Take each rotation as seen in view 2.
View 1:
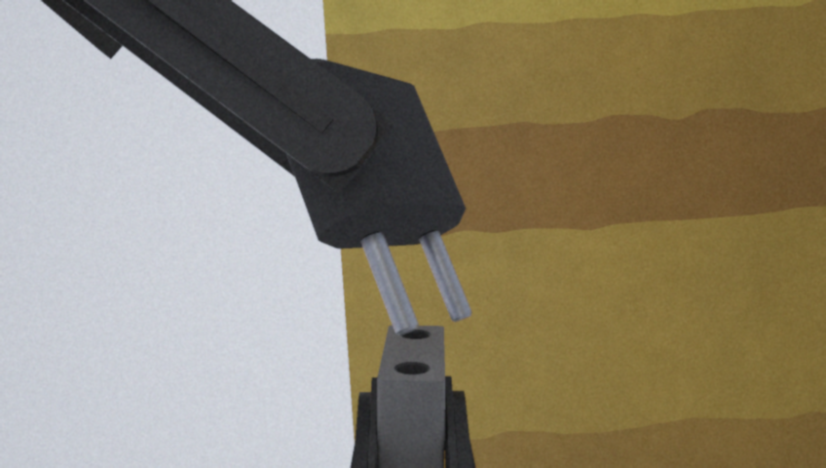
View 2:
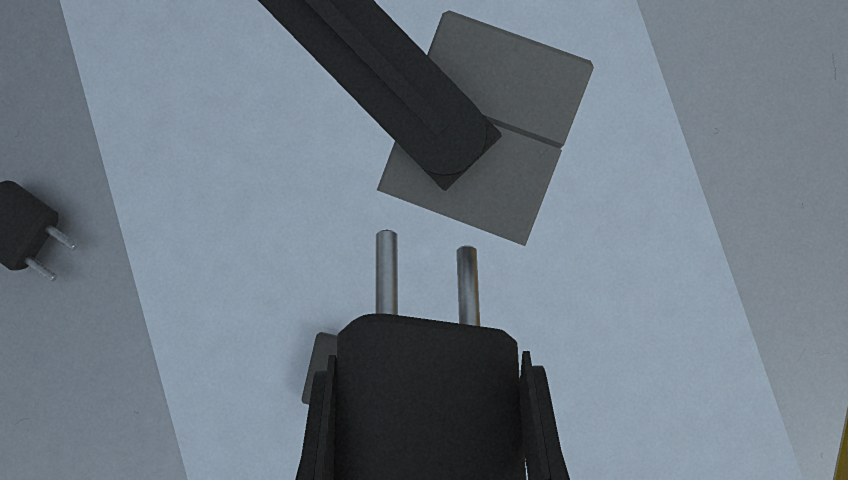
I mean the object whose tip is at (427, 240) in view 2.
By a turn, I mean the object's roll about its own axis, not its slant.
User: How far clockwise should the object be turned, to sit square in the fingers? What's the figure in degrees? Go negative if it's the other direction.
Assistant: -30
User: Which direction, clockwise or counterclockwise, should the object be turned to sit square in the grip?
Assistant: Counterclockwise
